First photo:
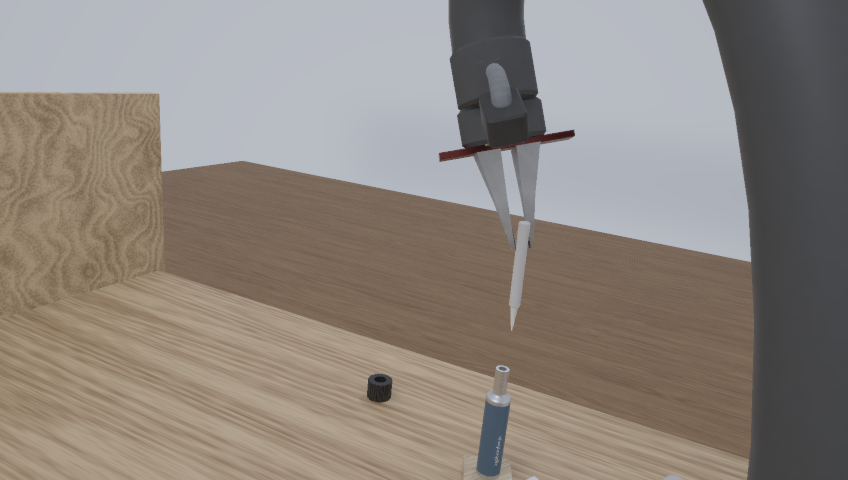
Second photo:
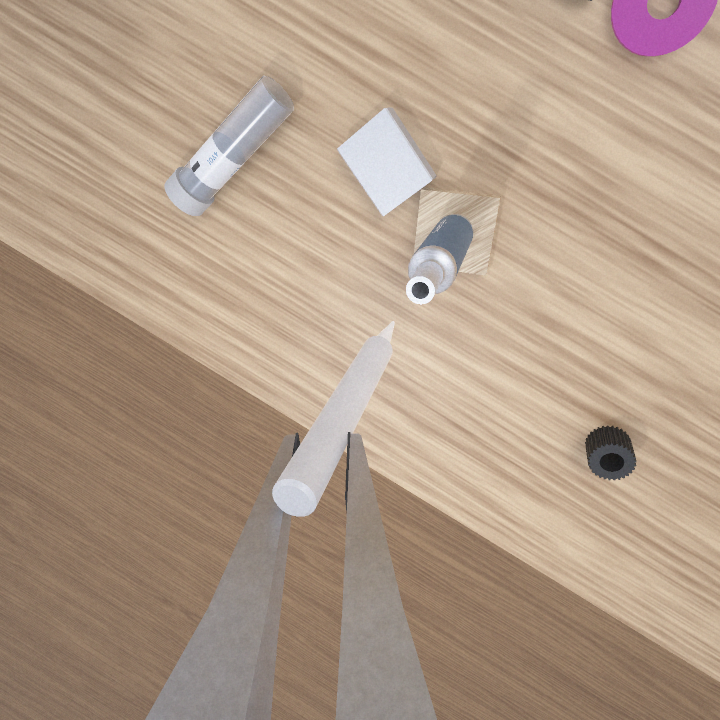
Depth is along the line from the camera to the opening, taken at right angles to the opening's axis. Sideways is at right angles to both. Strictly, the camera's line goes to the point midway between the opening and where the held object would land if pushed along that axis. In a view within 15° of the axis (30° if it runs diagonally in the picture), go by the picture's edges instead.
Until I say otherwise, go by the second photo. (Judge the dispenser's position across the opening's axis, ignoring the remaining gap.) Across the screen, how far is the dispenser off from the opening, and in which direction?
2.6 mm to the left
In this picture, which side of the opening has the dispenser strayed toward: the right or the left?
It has strayed toward the left.
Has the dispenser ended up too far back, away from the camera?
Yes
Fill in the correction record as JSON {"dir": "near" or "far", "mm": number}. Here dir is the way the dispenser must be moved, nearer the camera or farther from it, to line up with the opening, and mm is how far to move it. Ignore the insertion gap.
{"dir": "near", "mm": 1.5}
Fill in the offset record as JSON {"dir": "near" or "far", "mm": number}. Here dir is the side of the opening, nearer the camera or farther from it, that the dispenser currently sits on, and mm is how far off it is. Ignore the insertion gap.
{"dir": "far", "mm": 1.5}
